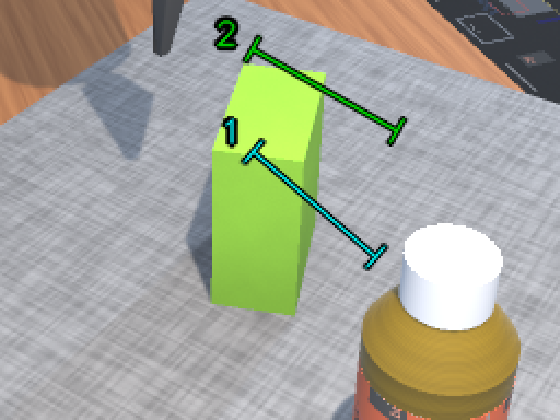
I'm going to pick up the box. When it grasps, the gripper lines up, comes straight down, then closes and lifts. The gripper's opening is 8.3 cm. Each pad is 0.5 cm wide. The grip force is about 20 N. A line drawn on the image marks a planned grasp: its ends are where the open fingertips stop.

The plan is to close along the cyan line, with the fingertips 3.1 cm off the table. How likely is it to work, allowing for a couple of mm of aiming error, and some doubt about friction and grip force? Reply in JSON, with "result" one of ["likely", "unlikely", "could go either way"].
{"result": "unlikely"}
